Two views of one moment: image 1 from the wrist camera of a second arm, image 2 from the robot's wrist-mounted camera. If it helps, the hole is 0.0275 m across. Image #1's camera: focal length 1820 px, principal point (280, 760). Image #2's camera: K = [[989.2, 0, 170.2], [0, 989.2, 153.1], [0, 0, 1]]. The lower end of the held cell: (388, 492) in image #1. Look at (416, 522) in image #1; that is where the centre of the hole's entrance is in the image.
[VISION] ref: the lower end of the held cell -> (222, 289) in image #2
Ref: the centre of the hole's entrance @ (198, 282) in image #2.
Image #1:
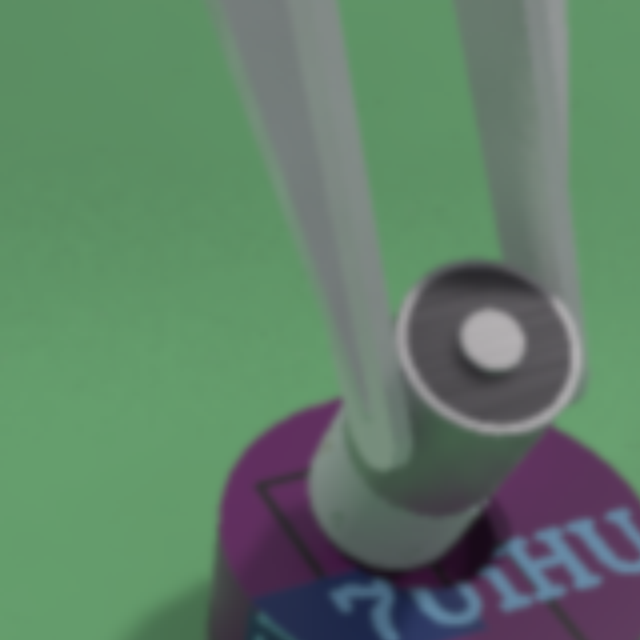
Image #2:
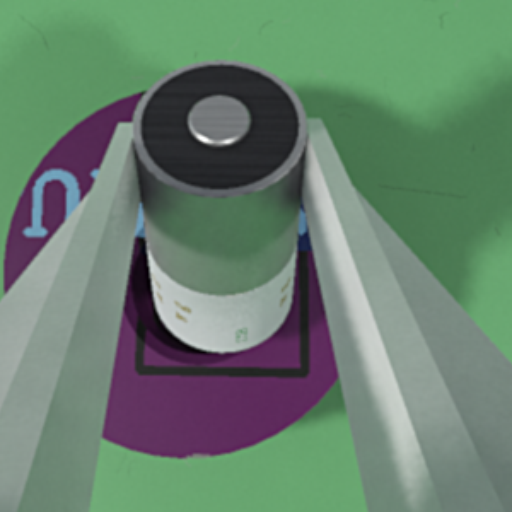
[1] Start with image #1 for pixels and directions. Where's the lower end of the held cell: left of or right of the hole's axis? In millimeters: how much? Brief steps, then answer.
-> Tip at (388, 492), hole at (416, 522)
Gap along the axis ≈ 6.7 mm
Pushed straight in, it lands at (382, 523)
Its miss has a component of 33.1 px left
Scale that way ≈ 6.16 px/mm
Offset = 33.1 / 6.16 = 5.4 mm
So: 5.4 mm left

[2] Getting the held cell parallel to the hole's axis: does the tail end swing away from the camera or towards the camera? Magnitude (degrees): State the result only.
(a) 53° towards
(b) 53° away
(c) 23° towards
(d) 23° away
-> d

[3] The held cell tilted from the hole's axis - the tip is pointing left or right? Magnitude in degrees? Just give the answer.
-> 11° left

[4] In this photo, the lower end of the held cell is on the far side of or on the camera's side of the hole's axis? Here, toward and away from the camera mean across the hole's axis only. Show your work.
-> Tip at (388, 492), hole at (416, 522)
Gap along the axis ≈ 6.7 mm
Pushed straight in, it lands at (382, 523)
Its miss has a component of 7.7 px towards the camera
Scale that way ≈ 4.09 px/mm
Offset = 7.7 / 4.09 = 1.9 mm
So: Camera's side

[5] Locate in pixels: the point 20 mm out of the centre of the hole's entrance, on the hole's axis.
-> (437, 426)

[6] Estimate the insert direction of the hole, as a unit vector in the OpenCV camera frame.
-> [-0.10, 0.65, 0.76]

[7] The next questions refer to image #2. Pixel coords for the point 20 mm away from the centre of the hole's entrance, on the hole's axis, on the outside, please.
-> (184, 274)

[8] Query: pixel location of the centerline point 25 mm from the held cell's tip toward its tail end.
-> (221, 216)

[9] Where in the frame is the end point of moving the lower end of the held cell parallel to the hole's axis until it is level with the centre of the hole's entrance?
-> (226, 291)

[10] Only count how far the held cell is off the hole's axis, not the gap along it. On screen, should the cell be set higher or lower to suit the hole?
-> higher

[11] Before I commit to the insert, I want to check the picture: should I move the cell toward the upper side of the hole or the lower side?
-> Move it toward the upper side in the picture.
